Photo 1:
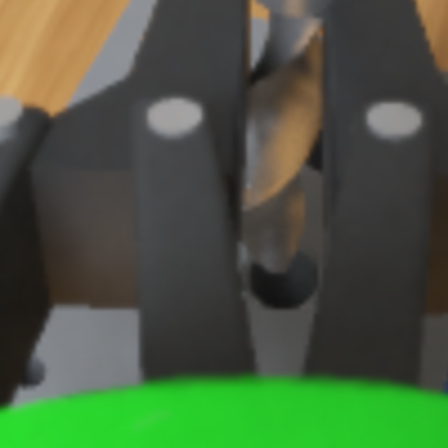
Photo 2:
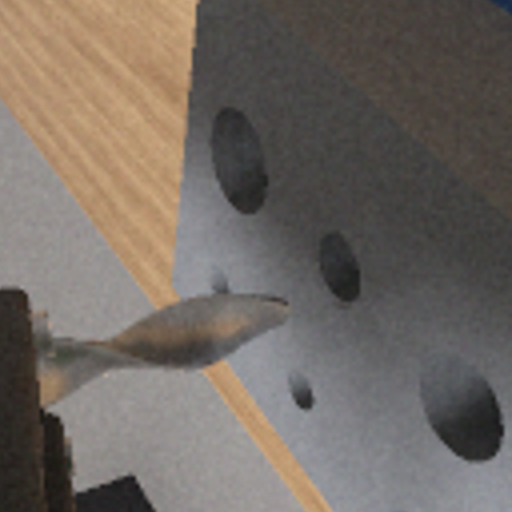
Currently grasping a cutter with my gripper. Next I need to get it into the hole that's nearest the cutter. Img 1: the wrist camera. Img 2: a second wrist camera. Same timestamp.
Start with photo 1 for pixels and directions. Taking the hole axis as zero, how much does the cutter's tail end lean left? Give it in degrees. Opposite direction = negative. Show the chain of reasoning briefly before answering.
Leading end at (263, 246)
30 mm back along its center line: (278, 114)
If it were straight, that would be at (262, 115)
The difference has a component of 16.9 px right
At about 8.54 px/mm, that's 16.9 / 8.54 = 2.0 mm
Its tail end leans asin(2.0 / 30) = 4° that way, so its leading end points left
Final answer: -4
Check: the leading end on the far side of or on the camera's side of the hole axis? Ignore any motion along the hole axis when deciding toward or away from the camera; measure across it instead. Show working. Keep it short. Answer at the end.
Photo 1: leading end at (263, 246), hole at (283, 274)
Photo 2: leading end at (272, 313), hole at (334, 269)
Let g be the gap along the axis, d the offset away from photo 1's camera, and s the offset to the right in photo 1
s ≈ -2.9 mm
In photo 1 it looks 3.9 mm out along the axis: 0.49 g + 0.87 d + 0.01 s = 3.9
In photo 2 it looks 9.6 mm out along the axis: 0.87 g + 0.43 d - 0.25 s = 9.6
Solving: g = 11.0 mm, d = -1.7 mm
Final answer: camera's side
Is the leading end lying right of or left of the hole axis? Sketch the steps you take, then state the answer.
Leading end at (263, 246), hole at (283, 274)
Gap along the axis ≈ 11.0 mm
Pushed straight in, it lands at (263, 284)
Its miss has a component of 19.9 px left
Scale that way ≈ 6.86 px/mm
Offset = 19.9 / 6.86 = 2.9 mm
Final answer: left
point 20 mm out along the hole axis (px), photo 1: (284, 200)
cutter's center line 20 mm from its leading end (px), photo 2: (143, 347)
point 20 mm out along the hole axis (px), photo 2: (208, 309)
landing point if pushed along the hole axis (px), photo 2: (341, 290)
